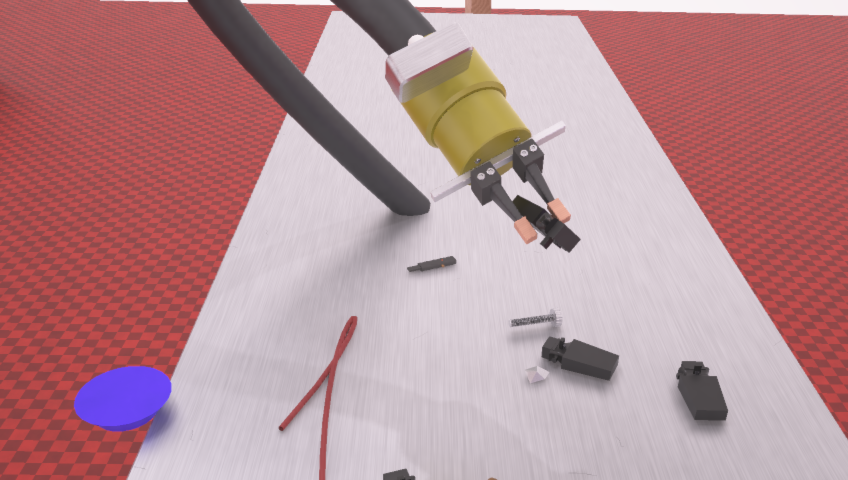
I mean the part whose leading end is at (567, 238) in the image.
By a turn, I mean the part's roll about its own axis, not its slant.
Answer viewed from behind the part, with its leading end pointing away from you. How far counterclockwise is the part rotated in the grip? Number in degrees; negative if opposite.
-23.8
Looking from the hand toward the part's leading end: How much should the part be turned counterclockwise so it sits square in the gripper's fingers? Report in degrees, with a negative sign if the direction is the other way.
23.8
